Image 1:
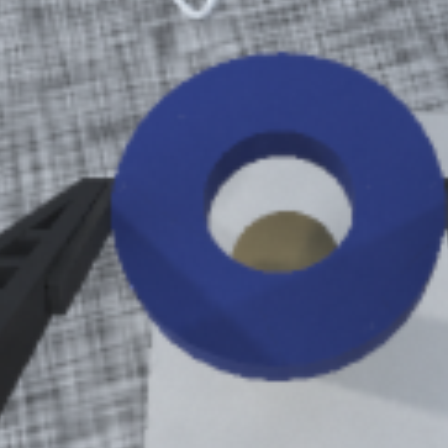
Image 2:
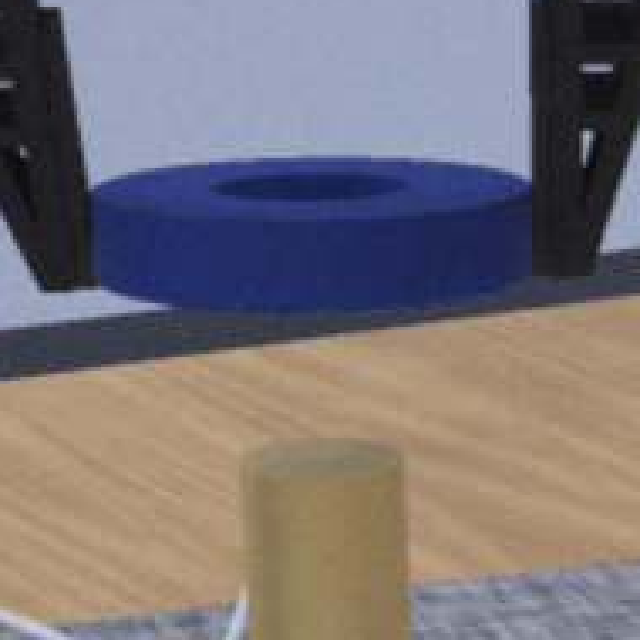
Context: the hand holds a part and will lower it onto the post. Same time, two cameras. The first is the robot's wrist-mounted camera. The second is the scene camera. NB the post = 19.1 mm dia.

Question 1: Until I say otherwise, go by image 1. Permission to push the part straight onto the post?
Yes. It's lined up and straight, so guide it straight on.
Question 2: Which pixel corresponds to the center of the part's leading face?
[281, 222]
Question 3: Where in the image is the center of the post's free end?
[285, 263]
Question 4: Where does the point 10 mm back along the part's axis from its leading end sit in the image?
[279, 199]
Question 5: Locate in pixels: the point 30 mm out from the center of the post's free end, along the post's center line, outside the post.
[277, 207]
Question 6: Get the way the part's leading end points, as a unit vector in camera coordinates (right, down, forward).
[-0.02, 0.41, 0.91]
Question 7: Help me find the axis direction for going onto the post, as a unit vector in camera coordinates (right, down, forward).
[0.00, 0.38, 0.92]
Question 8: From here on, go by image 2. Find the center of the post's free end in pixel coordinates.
[321, 457]
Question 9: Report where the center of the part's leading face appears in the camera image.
[314, 274]
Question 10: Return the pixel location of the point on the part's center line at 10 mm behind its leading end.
[311, 186]
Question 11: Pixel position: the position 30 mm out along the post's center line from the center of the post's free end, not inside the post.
[309, 200]
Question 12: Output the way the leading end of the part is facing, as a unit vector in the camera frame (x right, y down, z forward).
[0.00, 0.97, 0.25]
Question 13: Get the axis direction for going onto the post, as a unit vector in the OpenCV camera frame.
[0.02, 0.96, 0.29]
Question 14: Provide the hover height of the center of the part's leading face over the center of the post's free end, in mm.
21.4
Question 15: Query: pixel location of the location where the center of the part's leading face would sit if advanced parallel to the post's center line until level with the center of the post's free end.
[322, 457]
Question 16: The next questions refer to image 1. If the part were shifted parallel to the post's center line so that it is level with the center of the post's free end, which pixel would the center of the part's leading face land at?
[286, 261]
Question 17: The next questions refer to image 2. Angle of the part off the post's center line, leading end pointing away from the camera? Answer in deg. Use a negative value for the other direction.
-2
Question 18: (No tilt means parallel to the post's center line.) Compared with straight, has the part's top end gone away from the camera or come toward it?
Away
